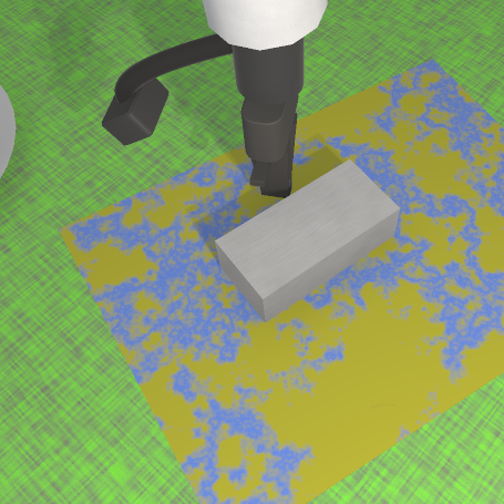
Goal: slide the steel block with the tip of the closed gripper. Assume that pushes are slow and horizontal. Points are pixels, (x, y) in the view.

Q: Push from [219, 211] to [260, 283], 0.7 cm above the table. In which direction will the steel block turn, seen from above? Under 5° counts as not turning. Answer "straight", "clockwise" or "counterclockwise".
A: counterclockwise
